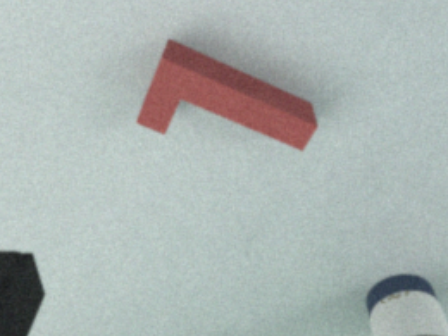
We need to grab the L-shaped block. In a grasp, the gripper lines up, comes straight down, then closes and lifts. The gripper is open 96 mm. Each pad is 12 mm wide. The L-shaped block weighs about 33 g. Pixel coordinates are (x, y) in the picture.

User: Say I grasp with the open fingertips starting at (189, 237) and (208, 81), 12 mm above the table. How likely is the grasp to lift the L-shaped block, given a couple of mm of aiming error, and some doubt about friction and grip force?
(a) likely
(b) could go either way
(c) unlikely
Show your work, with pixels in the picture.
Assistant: Way in: a finger hits the L-shaped block at (194, 88).
Answer: c
